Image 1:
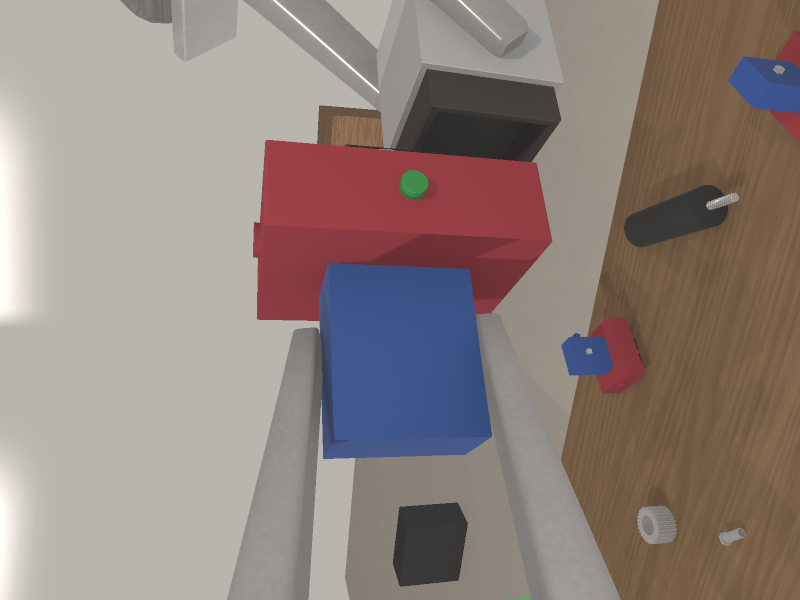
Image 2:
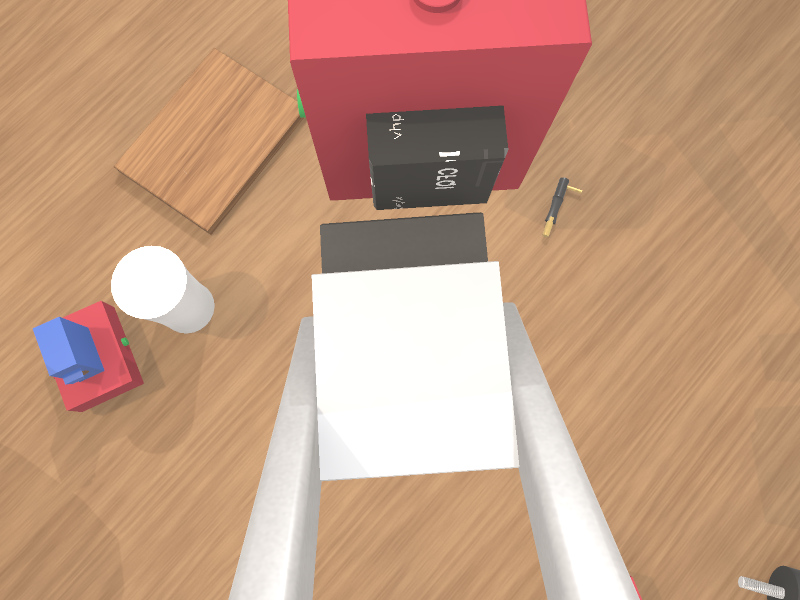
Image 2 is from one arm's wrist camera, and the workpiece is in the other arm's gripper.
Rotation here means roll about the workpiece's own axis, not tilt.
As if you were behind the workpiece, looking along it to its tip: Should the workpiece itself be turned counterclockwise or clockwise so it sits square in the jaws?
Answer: counterclockwise
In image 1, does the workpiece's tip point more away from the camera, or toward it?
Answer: away
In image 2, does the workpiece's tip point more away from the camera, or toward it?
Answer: toward
